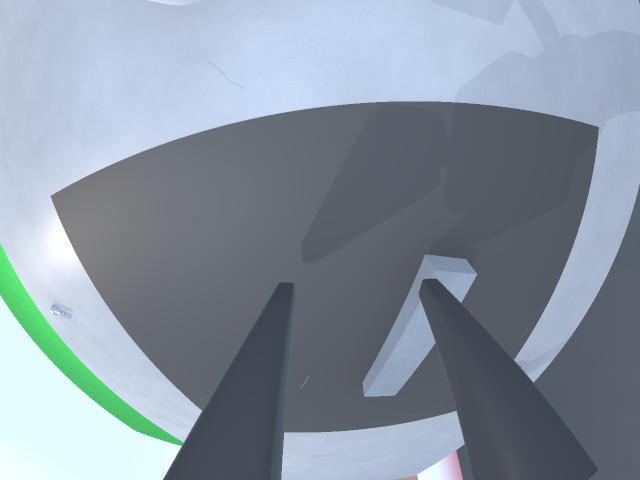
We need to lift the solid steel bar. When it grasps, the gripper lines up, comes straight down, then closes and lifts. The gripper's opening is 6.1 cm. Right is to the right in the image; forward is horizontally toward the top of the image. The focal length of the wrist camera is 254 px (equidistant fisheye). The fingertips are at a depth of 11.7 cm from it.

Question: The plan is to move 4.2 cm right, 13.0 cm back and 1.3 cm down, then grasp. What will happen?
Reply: It swings in the fingers, since they grip too far from its center of mass.

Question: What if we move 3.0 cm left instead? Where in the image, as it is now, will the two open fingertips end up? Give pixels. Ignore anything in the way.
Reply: [233, 289] and [360, 289]

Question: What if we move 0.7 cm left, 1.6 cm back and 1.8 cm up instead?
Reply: [280, 342] and [410, 337]
